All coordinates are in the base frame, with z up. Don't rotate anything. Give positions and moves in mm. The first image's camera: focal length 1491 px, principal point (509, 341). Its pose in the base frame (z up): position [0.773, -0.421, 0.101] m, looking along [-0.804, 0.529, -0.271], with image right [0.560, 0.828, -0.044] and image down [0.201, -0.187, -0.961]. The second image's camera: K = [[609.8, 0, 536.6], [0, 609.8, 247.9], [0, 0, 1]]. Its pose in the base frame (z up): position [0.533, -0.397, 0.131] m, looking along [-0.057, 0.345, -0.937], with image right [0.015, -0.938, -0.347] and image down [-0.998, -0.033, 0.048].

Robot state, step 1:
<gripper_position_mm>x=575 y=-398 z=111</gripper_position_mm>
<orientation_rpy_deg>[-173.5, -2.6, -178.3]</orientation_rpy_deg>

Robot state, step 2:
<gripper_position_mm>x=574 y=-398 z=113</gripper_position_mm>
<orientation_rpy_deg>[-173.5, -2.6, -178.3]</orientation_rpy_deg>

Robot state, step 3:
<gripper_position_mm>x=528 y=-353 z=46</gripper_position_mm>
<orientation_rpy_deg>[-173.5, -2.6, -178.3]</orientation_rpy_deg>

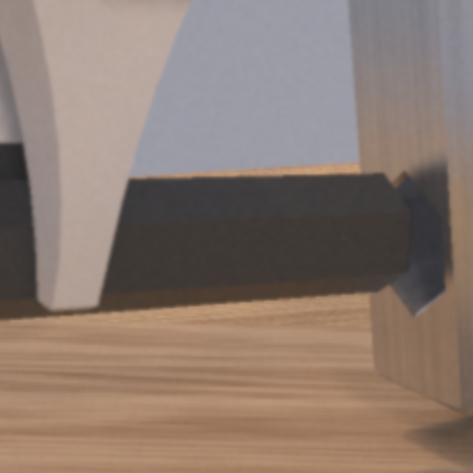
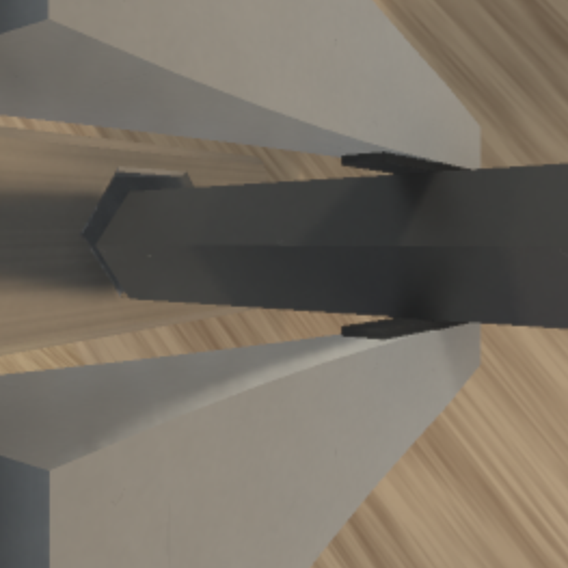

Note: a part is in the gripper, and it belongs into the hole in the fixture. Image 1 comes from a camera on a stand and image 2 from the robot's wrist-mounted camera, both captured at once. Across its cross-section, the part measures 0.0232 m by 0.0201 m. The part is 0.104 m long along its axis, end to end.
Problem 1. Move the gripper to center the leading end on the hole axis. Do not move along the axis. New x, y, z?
x=530 y=-353 z=43
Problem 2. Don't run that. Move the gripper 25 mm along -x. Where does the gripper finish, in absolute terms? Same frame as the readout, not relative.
x=503 y=-353 z=46
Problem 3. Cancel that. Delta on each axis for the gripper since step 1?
x=-47 y=45 z=-65
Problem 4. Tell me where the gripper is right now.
x=528 y=-353 z=46
